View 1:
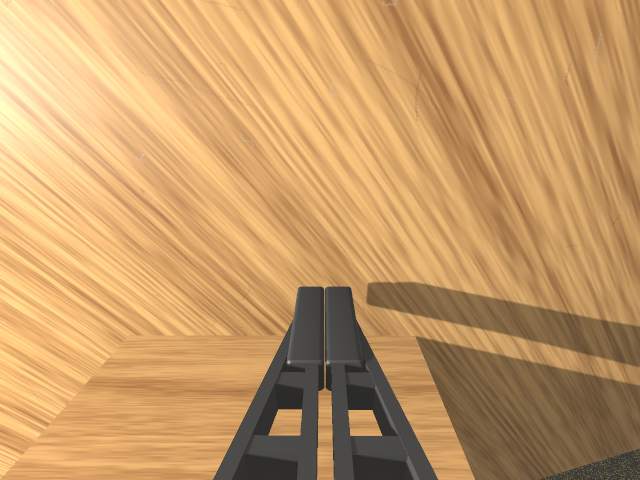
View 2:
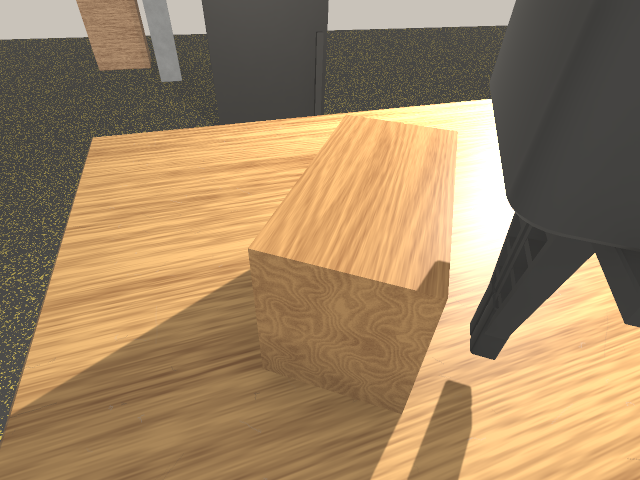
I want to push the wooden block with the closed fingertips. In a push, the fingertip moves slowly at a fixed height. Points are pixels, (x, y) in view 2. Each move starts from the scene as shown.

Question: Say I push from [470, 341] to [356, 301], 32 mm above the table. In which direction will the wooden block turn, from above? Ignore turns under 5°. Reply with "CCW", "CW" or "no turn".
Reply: CW

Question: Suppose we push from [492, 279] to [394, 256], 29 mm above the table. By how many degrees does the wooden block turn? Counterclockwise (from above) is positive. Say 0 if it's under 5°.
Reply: 0

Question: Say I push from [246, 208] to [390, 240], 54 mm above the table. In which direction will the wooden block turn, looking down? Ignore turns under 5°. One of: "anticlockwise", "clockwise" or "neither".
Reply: anticlockwise

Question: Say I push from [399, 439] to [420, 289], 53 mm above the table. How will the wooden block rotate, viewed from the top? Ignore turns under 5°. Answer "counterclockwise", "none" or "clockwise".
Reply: counterclockwise

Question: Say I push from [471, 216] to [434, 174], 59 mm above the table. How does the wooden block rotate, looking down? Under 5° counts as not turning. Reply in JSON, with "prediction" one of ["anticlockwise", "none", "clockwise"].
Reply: {"prediction": "anticlockwise"}

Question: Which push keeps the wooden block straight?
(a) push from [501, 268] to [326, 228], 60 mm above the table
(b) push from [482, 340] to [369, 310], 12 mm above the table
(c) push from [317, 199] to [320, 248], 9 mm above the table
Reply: (c)

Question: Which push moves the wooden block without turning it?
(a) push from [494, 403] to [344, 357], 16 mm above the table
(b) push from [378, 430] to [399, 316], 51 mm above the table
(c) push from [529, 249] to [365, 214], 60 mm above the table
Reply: (b)
